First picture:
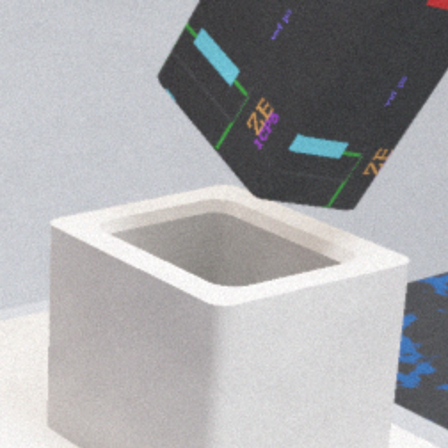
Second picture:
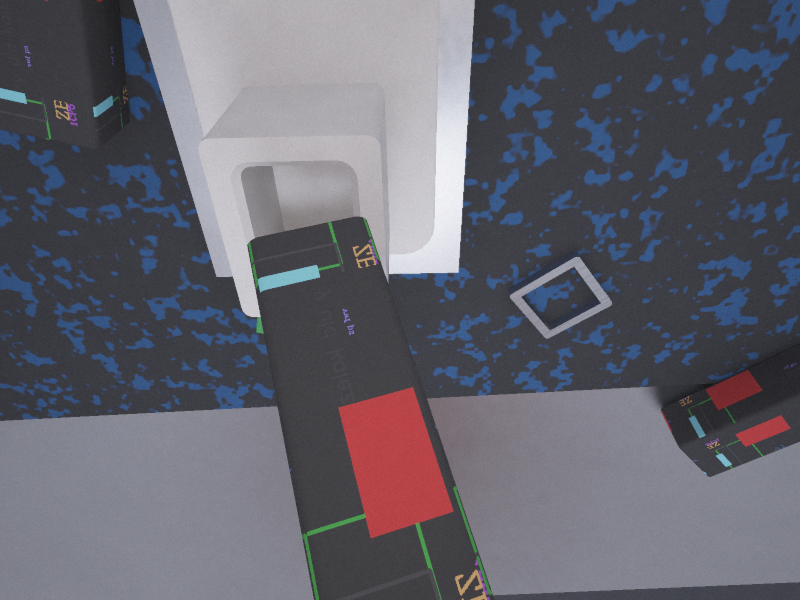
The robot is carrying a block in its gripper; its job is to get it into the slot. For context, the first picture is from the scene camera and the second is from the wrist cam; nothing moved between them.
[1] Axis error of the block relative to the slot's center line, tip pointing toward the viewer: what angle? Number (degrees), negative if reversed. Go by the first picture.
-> -8

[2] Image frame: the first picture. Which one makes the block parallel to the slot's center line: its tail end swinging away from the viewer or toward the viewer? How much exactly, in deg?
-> Away, 8°

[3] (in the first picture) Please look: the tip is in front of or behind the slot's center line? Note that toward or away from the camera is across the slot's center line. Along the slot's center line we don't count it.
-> Behind

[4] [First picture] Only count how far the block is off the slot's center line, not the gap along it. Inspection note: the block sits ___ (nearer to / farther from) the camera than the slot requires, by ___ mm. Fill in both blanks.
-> Farther from, 4 mm

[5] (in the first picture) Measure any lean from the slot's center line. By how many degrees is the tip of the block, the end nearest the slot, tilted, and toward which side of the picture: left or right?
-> 27° to the left
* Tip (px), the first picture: (252, 144)
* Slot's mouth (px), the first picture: (224, 240)
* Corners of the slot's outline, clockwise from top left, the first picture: (102, 225), (220, 200), (352, 256), (228, 285)
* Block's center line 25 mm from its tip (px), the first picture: (324, 28)
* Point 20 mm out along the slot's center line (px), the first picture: (230, 136)
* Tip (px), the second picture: (315, 272)
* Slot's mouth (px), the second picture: (303, 237)
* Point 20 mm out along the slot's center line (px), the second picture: (291, 280)
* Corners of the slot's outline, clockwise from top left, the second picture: (236, 169), (348, 167), (360, 294), (265, 296)
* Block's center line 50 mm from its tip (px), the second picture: (367, 471)
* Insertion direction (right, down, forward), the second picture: [0.00, -0.62, 0.78]
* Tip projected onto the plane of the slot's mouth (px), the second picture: (323, 235)
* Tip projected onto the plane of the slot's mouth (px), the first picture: (246, 234)

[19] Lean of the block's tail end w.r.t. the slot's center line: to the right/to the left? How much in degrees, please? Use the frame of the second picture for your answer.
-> Right, 23°
